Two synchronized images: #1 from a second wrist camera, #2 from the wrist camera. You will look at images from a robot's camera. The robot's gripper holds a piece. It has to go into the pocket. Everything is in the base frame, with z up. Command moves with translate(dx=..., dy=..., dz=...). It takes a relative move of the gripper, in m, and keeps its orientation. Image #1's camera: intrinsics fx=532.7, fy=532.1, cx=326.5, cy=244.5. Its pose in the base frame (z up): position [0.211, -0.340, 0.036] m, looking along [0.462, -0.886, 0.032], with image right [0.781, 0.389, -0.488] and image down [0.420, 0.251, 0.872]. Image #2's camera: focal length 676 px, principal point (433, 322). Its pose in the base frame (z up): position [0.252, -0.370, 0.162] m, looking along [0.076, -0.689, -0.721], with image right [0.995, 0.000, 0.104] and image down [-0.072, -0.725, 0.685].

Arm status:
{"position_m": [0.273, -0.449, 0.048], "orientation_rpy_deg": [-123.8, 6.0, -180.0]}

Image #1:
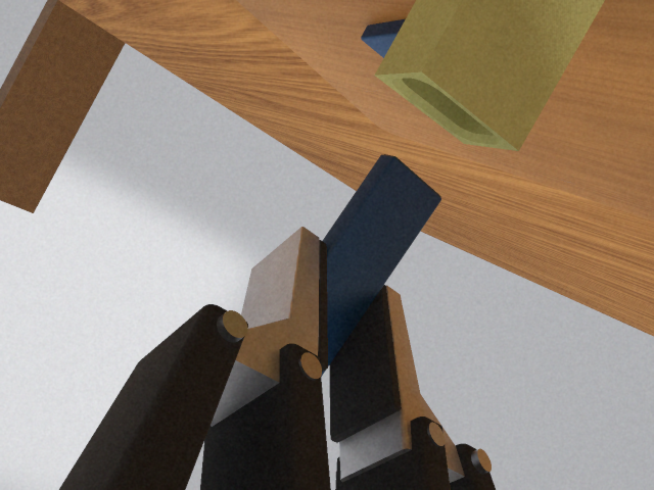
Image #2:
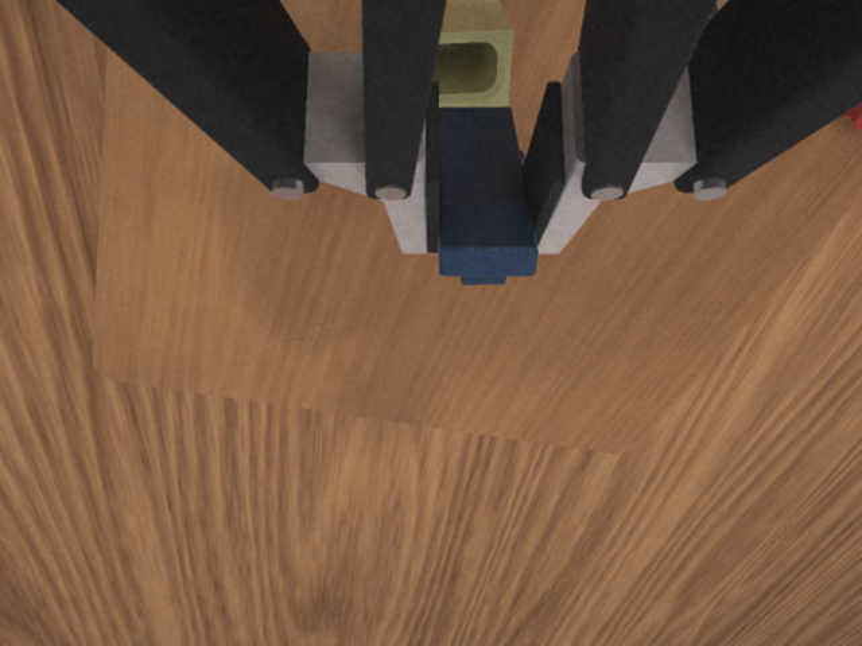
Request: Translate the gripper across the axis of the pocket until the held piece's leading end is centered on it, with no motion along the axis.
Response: translate(dx=-0.004, dy=0.005, dz=0.000)
